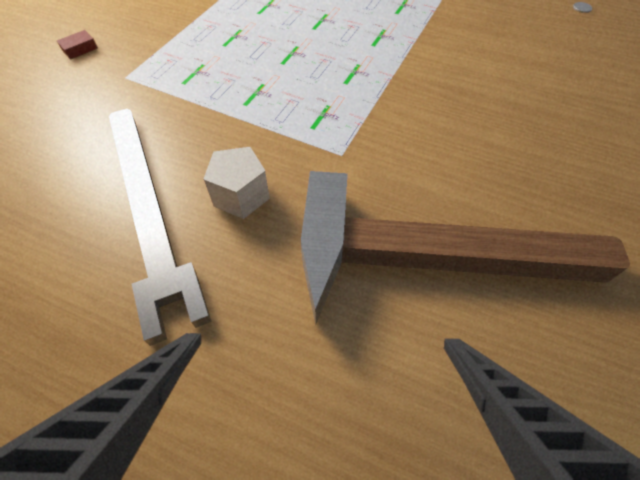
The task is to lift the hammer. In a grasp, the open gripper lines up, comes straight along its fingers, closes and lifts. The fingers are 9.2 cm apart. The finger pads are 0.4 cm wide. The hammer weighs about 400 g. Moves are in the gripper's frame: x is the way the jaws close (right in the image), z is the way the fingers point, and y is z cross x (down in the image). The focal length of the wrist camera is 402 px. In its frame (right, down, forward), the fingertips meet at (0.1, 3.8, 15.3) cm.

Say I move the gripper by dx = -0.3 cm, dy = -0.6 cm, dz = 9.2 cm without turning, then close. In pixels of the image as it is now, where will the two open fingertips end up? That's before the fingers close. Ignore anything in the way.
(242, 259) and (396, 261)

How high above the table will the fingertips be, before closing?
1.2 cm

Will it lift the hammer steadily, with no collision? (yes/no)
yes

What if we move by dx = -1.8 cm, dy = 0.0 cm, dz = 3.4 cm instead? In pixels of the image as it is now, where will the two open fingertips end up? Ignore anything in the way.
(184, 304) and (383, 308)

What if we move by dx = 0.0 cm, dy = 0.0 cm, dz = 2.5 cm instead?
(218, 313) and (427, 317)
